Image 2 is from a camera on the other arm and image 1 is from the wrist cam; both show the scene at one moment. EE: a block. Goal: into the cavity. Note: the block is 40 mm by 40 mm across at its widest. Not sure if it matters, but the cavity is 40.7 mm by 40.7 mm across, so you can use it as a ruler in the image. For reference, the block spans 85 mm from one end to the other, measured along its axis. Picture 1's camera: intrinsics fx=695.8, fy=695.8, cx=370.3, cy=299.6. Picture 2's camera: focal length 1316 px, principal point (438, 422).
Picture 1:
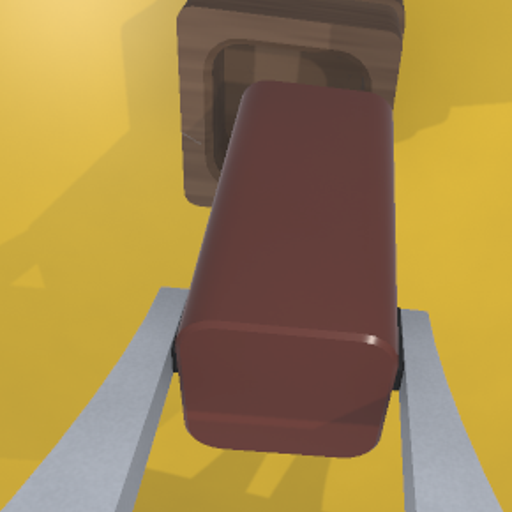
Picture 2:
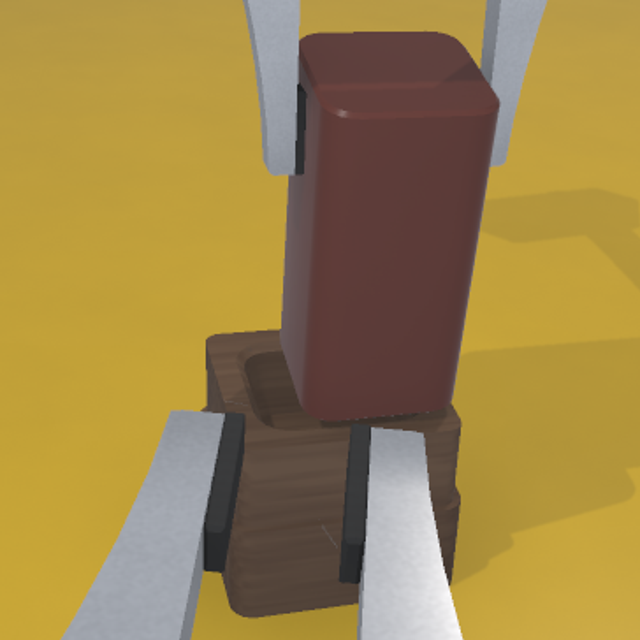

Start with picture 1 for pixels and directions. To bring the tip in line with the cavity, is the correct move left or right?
Left

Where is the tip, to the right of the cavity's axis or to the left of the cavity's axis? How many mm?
Right, 9 mm

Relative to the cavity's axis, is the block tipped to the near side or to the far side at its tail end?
Far side

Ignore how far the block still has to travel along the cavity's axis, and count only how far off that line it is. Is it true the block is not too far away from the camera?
No

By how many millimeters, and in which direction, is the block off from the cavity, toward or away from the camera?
3 mm away from the camera

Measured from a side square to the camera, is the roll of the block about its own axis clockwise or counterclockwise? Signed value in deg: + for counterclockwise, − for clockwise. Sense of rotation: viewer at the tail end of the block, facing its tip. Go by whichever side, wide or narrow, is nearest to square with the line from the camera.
2
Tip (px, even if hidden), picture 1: (314, 150)
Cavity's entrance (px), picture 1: (286, 125)
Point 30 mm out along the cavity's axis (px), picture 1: (275, 177)
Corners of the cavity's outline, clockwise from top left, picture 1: (210, 42), (368, 61), (351, 197), (212, 182)
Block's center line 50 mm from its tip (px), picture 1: (300, 275)
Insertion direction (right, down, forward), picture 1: [-0.01, -0.62, 0.79]
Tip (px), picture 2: (365, 369)
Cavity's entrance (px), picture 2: (329, 379)
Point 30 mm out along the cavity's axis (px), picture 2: (333, 278)
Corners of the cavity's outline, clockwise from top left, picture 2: (239, 347), (383, 336), (424, 414), (267, 429)
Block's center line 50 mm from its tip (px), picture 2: (382, 204)
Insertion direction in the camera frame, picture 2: [-0.08, 0.84, 0.54]
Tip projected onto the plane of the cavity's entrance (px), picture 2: (364, 385)
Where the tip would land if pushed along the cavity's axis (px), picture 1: (315, 142)

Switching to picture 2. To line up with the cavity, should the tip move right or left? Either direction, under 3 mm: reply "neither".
Left

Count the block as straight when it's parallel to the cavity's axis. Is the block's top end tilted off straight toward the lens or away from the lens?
Toward the lens, 7 degrees.

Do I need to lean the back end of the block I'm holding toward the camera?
No.
